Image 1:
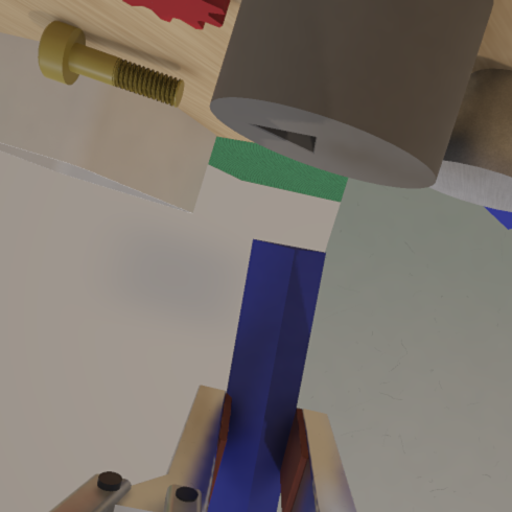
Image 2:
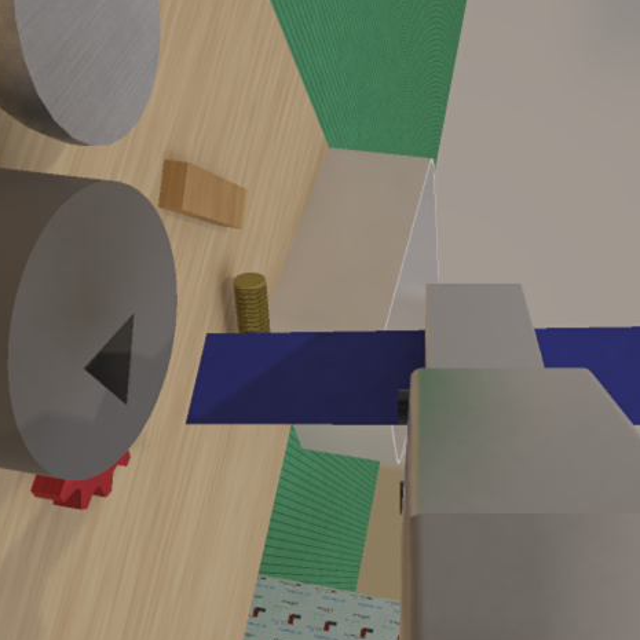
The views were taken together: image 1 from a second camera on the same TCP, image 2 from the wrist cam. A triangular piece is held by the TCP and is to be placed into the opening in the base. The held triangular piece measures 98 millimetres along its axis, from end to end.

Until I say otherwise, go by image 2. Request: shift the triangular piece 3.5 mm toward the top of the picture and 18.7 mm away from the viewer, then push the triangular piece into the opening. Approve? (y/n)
No. Swing the triangular piece's tail end 9 deg toward the bottom of the picture, pivoting on its tip. Roll it 25 deg clockwise, as seen from its tail end. Then make that move, and guide it straight in.
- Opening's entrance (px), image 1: [292, 138]
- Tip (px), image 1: [291, 246]
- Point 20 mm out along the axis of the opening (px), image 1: [272, 202]
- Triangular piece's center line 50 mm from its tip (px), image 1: [260, 416]
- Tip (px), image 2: [206, 391]
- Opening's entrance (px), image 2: [117, 362]
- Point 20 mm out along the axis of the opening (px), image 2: [194, 373]
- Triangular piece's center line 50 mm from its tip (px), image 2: [436, 389]
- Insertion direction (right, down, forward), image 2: [-0.98, -0.14, 0.14]
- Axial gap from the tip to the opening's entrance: 31.8 mm
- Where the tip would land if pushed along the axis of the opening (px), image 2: [71, 370]
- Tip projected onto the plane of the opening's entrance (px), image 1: [326, 136]

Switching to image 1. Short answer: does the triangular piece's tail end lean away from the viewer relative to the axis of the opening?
Yes

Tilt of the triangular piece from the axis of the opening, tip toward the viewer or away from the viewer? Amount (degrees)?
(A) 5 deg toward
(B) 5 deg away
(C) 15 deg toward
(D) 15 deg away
A
